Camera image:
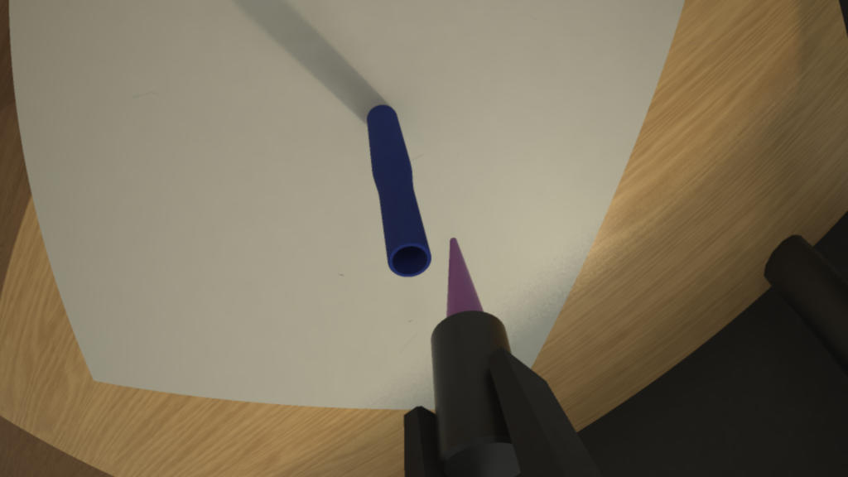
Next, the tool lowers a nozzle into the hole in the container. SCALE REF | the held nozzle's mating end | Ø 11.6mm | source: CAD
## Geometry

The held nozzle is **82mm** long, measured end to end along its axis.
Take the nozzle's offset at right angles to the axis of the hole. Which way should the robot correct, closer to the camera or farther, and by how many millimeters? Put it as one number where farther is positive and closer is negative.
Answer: +5.8 mm

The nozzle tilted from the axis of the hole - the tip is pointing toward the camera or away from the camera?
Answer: Away

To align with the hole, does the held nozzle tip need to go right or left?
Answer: Left

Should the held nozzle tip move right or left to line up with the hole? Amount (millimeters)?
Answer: Left, 15.8 mm
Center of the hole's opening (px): [409, 260]
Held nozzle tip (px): [453, 240]
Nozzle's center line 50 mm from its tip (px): [470, 351]
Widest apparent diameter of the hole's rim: 35 px
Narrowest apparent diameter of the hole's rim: 28 px
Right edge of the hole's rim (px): [426, 256]
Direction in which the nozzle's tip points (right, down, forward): [-0.03, -0.53, 0.85]
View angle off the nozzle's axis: 33°
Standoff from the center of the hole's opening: 3.3 mm
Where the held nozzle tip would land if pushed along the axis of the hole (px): [451, 235]
